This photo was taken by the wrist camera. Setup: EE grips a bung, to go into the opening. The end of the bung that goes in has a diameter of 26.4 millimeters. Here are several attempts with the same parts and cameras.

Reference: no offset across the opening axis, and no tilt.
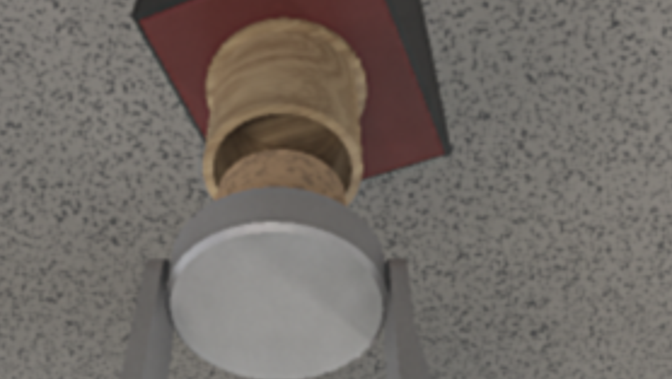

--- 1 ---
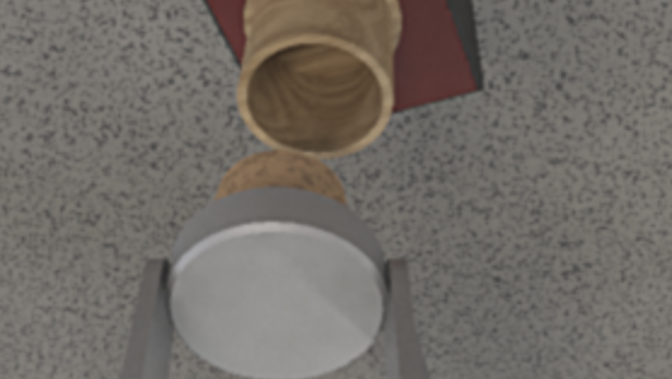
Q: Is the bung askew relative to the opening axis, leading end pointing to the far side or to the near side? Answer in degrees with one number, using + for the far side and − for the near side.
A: 4
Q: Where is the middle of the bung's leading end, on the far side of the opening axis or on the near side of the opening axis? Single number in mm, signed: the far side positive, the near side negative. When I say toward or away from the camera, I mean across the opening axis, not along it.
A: 7.8
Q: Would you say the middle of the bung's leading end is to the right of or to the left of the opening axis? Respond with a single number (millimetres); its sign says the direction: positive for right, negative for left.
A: -4.2
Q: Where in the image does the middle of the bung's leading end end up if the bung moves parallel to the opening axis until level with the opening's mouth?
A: [290, 128]

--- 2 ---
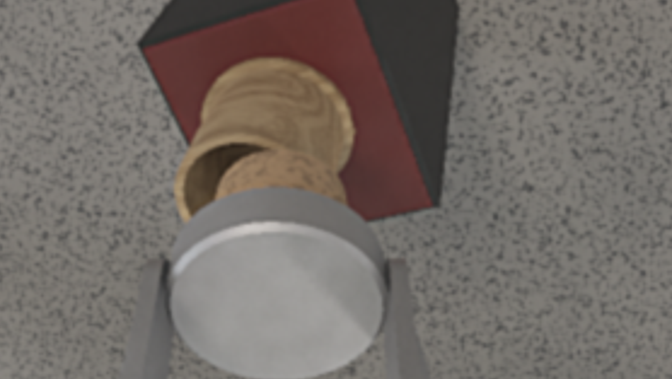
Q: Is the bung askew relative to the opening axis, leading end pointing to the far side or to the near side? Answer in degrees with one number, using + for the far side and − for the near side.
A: -1
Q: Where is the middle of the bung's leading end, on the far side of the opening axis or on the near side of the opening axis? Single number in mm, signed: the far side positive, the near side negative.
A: -10.5
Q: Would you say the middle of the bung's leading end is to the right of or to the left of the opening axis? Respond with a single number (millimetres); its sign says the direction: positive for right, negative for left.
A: 6.1
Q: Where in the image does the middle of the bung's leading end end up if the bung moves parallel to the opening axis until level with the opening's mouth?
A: [291, 171]

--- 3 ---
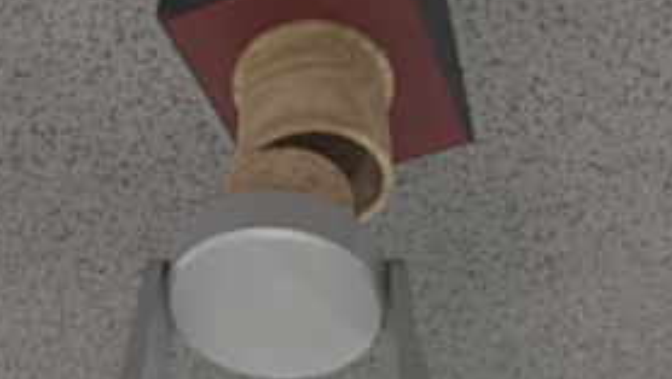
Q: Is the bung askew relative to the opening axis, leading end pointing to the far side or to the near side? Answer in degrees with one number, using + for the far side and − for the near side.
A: 5
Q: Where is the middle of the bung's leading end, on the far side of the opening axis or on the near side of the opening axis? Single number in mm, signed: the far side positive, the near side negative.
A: -4.8
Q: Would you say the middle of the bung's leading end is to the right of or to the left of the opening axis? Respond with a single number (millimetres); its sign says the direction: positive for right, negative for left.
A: -5.1
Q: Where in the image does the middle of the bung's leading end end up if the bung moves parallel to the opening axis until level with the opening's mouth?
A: [288, 165]

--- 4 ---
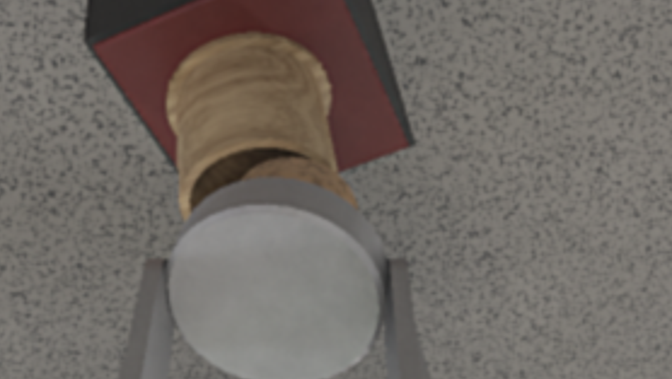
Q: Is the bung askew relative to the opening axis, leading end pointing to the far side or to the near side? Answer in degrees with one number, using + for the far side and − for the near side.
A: 16
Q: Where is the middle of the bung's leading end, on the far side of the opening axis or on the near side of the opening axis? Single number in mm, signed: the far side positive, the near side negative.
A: 0.4
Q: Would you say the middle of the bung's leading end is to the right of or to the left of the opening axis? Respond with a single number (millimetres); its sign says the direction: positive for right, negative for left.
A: 6.1
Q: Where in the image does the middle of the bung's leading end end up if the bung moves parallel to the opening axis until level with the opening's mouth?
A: [292, 197]

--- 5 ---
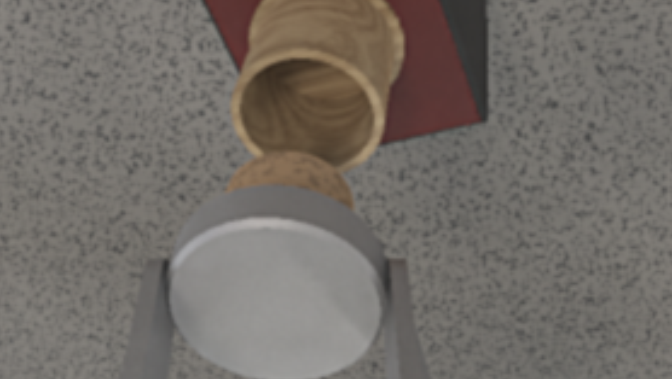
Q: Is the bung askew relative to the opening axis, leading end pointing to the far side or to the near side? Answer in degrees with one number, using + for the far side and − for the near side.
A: 3
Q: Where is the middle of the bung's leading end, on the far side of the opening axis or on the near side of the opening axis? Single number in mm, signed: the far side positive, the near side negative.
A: 5.7
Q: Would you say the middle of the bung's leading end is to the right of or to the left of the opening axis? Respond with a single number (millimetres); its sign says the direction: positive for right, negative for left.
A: 1.2
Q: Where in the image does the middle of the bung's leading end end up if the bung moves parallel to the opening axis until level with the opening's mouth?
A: [306, 139]

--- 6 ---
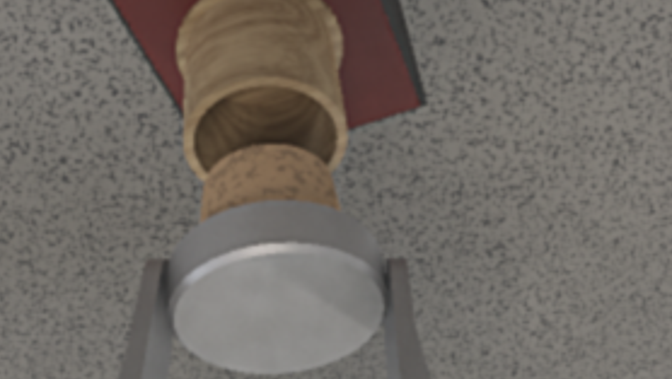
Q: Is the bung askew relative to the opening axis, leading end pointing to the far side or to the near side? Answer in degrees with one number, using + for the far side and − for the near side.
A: -3
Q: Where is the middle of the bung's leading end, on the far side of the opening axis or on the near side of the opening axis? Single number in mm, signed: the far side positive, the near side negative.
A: 3.9
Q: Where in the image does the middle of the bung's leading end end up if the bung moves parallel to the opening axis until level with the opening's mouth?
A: [266, 157]

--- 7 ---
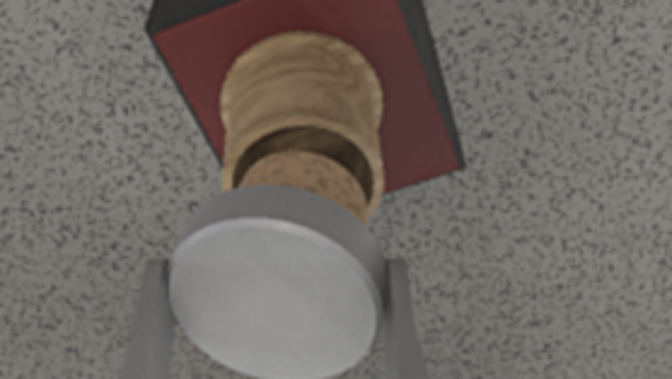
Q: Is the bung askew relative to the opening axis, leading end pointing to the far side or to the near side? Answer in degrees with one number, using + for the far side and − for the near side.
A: 0
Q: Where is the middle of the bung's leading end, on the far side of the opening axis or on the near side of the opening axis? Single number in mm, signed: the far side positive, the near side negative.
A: 0.1
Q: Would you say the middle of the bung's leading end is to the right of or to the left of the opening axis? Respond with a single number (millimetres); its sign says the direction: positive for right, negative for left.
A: -0.1
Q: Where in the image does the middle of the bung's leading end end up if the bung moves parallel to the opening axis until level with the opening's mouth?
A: [302, 185]
